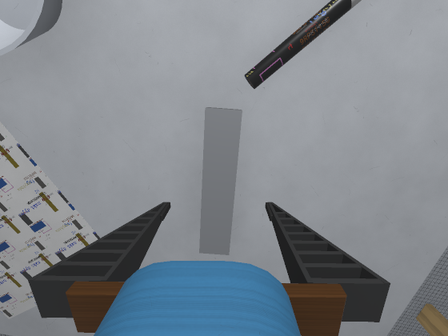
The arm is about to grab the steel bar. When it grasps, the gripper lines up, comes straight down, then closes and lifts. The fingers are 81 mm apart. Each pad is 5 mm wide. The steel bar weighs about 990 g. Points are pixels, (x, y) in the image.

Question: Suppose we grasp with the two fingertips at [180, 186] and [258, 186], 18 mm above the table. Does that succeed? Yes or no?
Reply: Yes
